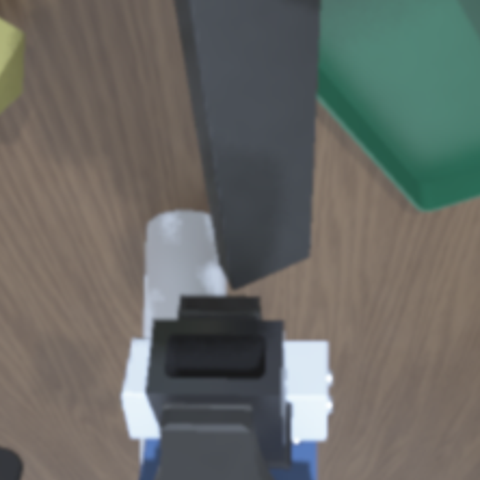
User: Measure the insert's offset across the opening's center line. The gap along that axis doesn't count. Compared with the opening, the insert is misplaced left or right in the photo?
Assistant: Right
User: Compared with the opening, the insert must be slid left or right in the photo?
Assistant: Left
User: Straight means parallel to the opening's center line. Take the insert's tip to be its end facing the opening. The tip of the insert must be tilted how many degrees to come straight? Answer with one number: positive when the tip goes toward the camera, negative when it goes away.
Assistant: +3°
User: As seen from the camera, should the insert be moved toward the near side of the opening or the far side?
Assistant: near
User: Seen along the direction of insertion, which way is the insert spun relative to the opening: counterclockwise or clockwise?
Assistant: It's spun counterclockwise.
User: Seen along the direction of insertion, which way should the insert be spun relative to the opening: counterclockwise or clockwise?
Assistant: It should be spun clockwise.
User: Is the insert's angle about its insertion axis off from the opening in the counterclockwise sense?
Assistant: Yes.
